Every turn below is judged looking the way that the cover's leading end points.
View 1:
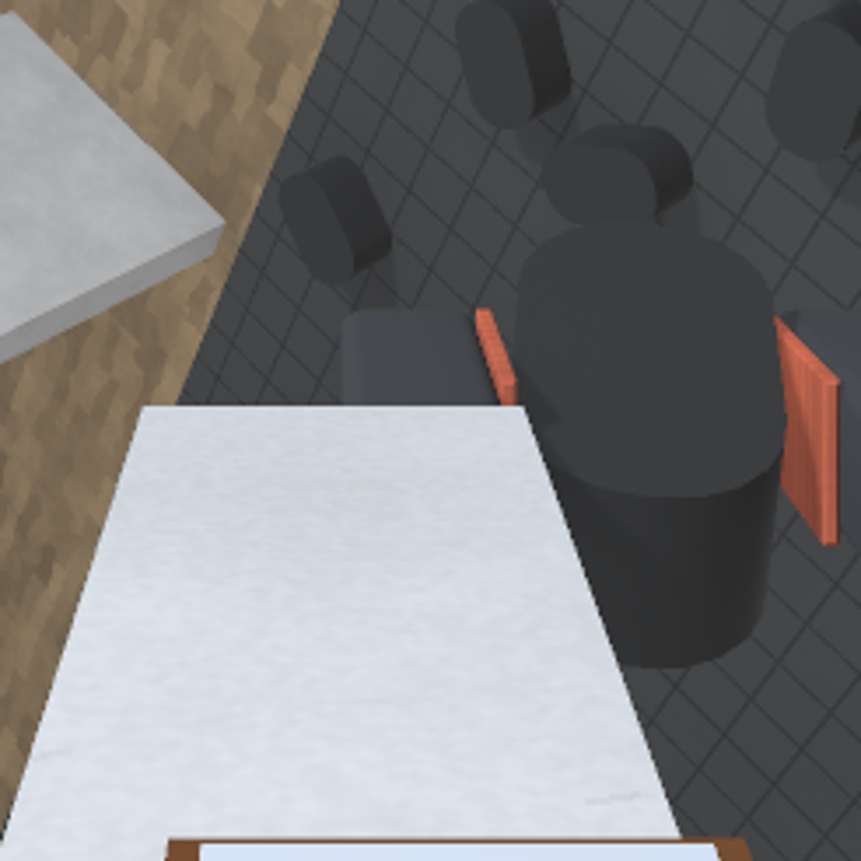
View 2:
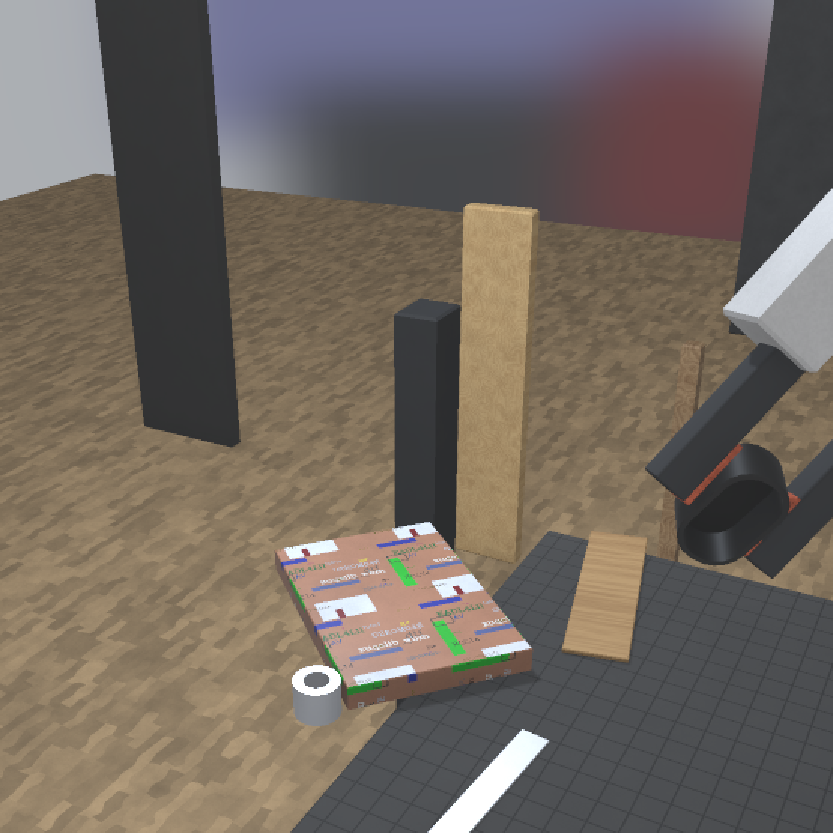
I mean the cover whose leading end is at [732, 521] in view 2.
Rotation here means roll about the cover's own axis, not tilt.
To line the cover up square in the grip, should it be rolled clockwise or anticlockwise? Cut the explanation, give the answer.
anticlockwise

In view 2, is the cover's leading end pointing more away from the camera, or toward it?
toward

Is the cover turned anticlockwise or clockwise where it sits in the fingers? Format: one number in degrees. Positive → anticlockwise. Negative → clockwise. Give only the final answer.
-8

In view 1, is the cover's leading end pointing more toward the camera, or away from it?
away
